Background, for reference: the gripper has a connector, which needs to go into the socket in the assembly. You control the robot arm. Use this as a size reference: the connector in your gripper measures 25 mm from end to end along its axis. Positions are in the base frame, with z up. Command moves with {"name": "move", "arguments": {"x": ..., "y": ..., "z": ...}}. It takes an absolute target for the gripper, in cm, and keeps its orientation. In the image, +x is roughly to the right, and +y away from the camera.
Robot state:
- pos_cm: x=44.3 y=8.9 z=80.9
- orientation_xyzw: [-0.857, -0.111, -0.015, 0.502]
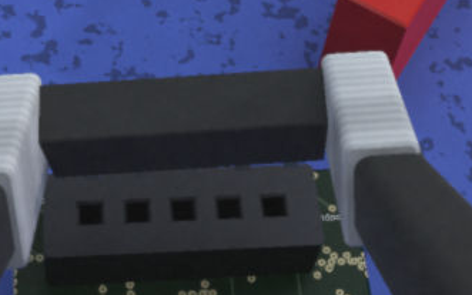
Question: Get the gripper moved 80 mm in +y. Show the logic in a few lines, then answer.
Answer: Now at x=44.3 y=8.9 z=80.9
Move by x=0.0 y=8.0 z=0.0
x: 44.3 + 0.0 = 44.3
y: 8.9 + 8.0 = 16.9
z: 80.9 + 0.0 = 80.9
Answer: {"name": "move", "arguments": {"x": 44.3, "y": 16.9, "z": 80.9}}
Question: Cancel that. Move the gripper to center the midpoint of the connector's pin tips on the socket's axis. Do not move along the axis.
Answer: {"name": "move", "arguments": {"x": 44.3, "y": 8.9, "z": 80.9}}
